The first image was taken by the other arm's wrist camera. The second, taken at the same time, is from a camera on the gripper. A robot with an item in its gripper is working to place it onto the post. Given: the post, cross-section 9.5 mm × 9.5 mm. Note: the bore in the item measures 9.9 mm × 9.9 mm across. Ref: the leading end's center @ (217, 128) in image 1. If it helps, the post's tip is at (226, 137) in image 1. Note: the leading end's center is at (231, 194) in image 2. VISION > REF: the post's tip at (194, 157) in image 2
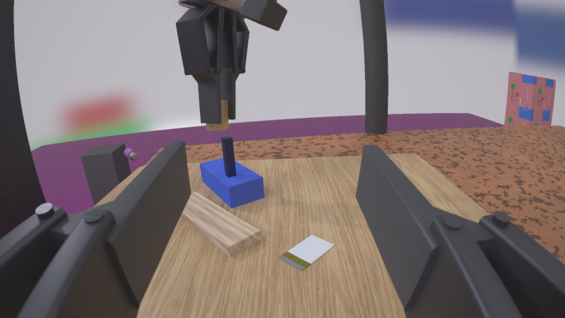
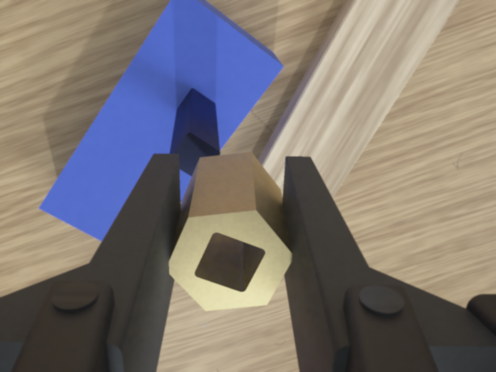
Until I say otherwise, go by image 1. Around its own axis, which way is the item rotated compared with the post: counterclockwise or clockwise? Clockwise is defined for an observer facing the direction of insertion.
Counterclockwise

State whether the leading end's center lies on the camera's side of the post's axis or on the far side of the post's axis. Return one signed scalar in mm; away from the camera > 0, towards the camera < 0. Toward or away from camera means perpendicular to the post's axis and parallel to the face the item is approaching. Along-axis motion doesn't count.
-4.5

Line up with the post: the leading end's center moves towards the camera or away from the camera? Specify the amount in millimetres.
Away, 4.5 mm

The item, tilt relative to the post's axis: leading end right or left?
Left

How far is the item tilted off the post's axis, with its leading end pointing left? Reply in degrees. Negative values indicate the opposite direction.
3.2
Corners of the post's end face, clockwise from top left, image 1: (220, 137), (228, 135), (232, 137), (224, 139)
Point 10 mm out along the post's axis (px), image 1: (225, 128)
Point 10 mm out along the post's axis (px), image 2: (193, 174)
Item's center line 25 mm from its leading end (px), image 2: (229, 254)
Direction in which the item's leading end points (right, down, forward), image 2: [-0.02, -0.42, 0.91]
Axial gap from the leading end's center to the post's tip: 11.2 mm
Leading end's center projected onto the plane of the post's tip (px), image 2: (228, 173)
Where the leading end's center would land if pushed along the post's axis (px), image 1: (218, 139)
